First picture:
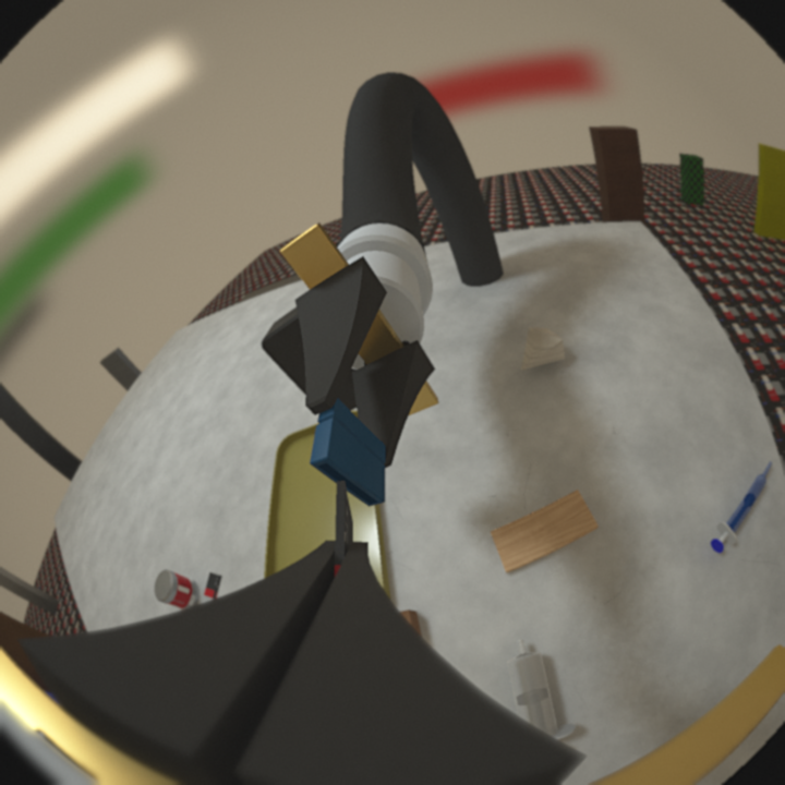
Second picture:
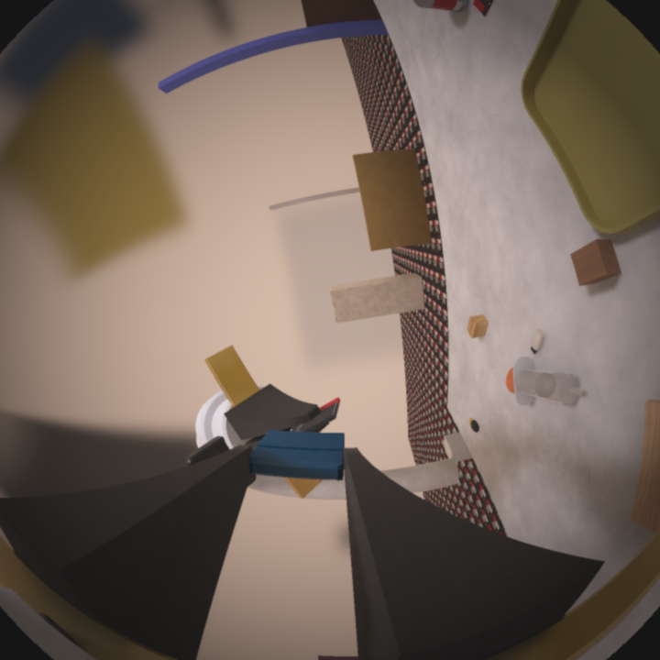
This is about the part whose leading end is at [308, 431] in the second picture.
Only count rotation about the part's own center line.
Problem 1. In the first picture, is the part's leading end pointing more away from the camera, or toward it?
away

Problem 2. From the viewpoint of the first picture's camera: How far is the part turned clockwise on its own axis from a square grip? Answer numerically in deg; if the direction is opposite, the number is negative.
0.0

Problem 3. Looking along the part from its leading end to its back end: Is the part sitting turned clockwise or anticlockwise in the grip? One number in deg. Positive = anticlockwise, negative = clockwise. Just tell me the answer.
0.0
